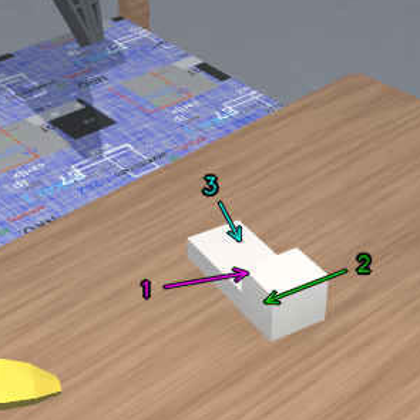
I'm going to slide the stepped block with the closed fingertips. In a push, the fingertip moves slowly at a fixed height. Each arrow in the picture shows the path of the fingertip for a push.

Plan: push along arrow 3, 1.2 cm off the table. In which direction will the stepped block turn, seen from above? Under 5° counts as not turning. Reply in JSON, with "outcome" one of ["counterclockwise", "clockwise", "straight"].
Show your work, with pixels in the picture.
The push goes from [219, 202] to [239, 240].
In the picture, it goes mostly down.
The center of mass is at [262, 279].
The push's line passes through the center of mass.
Pushing down, through the center of mass, slides it with almost no turn.
Answer: {"outcome": "straight"}
